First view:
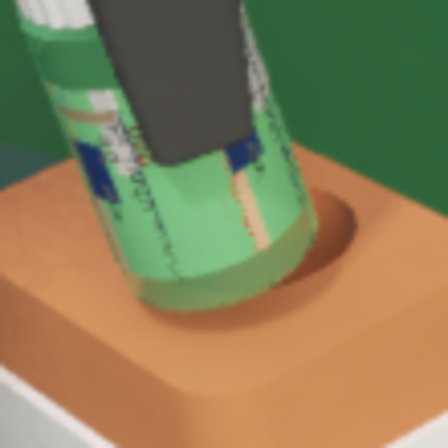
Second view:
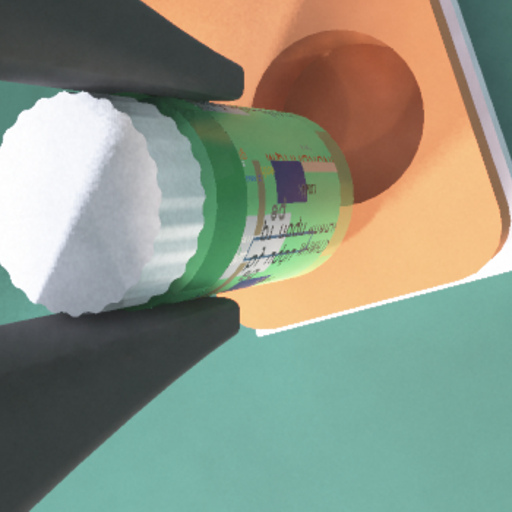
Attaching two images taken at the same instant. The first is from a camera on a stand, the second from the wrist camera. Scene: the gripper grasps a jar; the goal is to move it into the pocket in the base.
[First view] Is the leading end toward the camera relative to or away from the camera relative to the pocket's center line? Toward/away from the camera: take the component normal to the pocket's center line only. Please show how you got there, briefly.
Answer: The first view: leading end at (222, 256), pocket at (252, 236)
The second view: leading end at (279, 195), pocket at (334, 118)
Let g be the gap along the axis, d the offset away from the first view's camera, and s the offset to the right in the first view
s ≈ -6.0 mm
In the first view it looks -2.6 mm out along the axis: 0.87 g + 0.5 d = -2.6
In the second view it looks 18.9 mm across the axis (down is positive): -1.0 d = 18.9
Solving: g = 7.9 mm, d = -18.9 mm
=> toward
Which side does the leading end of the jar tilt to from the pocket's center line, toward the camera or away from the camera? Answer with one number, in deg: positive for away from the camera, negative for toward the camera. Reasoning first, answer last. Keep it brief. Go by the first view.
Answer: If it were straight, the jar would be seen about 60° from end-on
It's seen about 58° from end-on
Its rear end leans 60 - 58 = 2° toward the camera, so its leading end points away from the camera
=> 2
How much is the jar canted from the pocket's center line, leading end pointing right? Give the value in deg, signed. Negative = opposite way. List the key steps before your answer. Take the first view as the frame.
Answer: Leading end at (222, 256)
10 mm back along its center line: (205, 211)
If it were straight, that would be at (214, 208)
The difference has a component of 8.6 px left
At about 5.66 px/mm, that's 8.6 / 5.66 = 1.5 mm
Its rear end leans asin(1.5 / 10) = 9° that way, so its leading end points right
=> 9
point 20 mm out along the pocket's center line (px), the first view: (236, 143)
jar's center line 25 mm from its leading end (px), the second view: (221, 197)
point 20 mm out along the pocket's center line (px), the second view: (309, 112)
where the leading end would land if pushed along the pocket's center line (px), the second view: (289, 194)
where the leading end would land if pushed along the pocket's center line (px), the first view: (229, 294)
